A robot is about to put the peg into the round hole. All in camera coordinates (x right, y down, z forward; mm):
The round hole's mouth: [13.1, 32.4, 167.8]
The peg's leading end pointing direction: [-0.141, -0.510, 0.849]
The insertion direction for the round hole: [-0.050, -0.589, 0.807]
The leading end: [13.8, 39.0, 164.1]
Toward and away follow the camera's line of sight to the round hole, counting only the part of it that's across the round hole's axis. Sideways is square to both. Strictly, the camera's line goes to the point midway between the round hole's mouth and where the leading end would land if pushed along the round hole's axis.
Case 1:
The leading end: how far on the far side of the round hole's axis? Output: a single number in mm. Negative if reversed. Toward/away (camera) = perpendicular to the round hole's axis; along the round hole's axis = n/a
3

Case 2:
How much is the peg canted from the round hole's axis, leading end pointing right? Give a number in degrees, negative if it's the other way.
-6

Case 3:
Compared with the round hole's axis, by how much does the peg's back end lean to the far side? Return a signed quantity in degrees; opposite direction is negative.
-4
